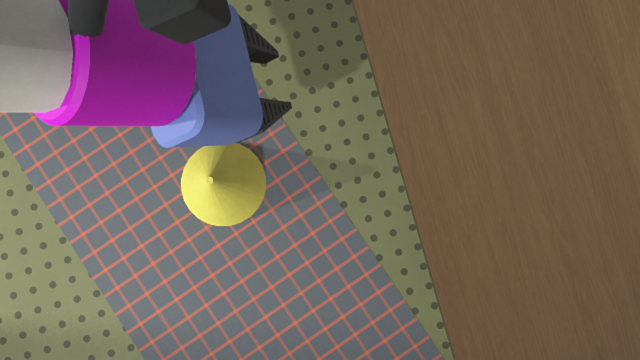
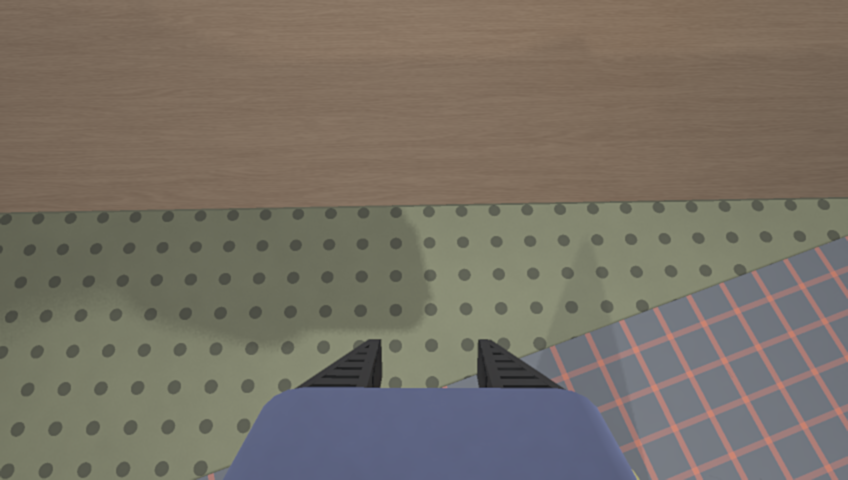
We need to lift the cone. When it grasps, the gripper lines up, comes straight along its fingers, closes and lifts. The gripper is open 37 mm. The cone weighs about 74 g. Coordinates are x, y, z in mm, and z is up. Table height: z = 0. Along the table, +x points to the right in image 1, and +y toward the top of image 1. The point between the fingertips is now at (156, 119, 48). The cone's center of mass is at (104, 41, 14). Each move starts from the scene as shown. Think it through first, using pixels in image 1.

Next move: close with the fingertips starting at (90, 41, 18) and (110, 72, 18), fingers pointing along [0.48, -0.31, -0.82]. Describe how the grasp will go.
Open fingertips: (202, 181) and (226, 145)
Their height above the table: 18 mm
Way in: a finger hits the cone at (197, 180).
Answer: A finger hits the cone on the way in.

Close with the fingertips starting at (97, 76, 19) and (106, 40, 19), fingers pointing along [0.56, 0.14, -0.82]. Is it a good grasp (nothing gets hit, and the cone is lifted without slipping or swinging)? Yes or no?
Open fingertips: (211, 141) and (221, 183)
Their height above the table: 19 mm
Way in: a finger hits the cone at (203, 184).
Answer: No

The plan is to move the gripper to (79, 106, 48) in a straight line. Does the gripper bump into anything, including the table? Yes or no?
Path of the gripper's tip: (277, 82) to (180, 98)
Height above the table: 48 mm to 48 mm
Nothing is in the way.
Answer: No
